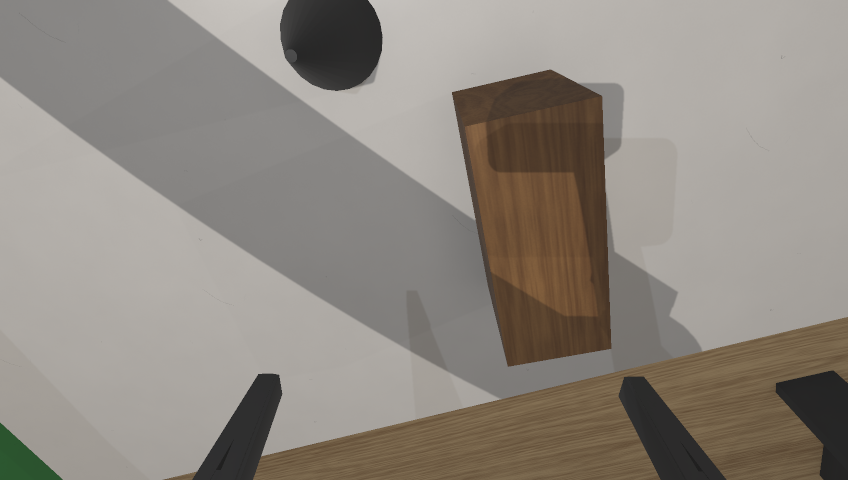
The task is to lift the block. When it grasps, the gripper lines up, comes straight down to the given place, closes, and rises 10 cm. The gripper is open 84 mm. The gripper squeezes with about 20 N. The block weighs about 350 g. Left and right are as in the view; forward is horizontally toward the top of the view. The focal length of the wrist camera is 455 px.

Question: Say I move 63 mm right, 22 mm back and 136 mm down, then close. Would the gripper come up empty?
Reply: No.

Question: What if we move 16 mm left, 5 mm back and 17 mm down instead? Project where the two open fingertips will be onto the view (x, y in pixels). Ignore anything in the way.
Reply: (241, 352) and (536, 354)

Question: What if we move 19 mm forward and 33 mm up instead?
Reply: (210, 449) and (722, 451)

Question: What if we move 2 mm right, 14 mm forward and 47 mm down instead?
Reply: (321, 241) and (579, 245)

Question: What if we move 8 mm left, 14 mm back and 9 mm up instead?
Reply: (246, 455) and (591, 456)

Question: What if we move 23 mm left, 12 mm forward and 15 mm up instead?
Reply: (136, 397) and (550, 399)

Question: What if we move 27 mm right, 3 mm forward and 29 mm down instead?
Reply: (397, 303) and (675, 306)

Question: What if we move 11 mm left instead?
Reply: (236, 384) and (578, 386)

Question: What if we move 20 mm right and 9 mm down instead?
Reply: (364, 358) and (680, 360)
